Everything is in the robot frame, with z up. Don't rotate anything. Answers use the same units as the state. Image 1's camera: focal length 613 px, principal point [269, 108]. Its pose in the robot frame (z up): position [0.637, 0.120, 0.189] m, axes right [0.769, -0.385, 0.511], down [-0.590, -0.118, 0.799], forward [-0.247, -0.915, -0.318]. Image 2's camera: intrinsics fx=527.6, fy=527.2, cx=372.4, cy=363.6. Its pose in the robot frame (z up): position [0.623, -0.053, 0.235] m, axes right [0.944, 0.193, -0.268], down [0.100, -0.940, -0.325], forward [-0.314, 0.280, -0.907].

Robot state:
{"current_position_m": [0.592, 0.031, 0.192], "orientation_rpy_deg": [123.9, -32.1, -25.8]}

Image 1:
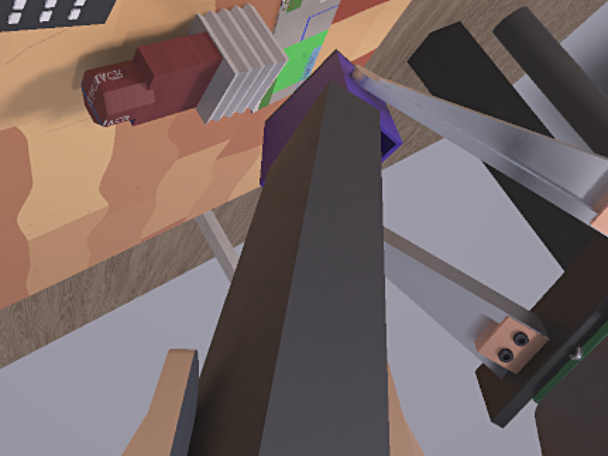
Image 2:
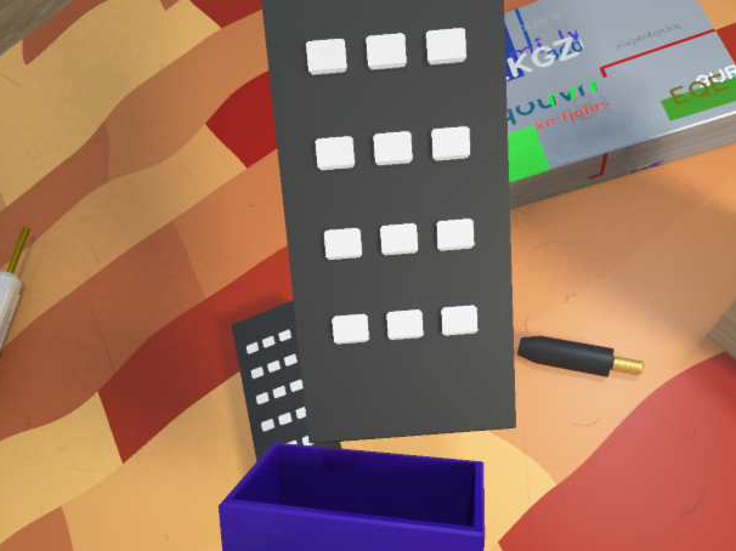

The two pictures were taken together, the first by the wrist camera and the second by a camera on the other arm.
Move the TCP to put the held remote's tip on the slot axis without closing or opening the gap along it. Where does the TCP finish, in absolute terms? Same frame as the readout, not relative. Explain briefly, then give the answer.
Now at [0.592, 0.031, 0.192]
Move by [-0.005, -0.006, 0.008]
x: 0.592 - 0.005 = 0.587
y: 0.031 - 0.006 = 0.025
z: 0.192 + 0.008 = 0.200
Answer: [0.587, 0.025, 0.200]

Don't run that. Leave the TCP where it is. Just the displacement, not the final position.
[0.000, 0.000, 0.000]
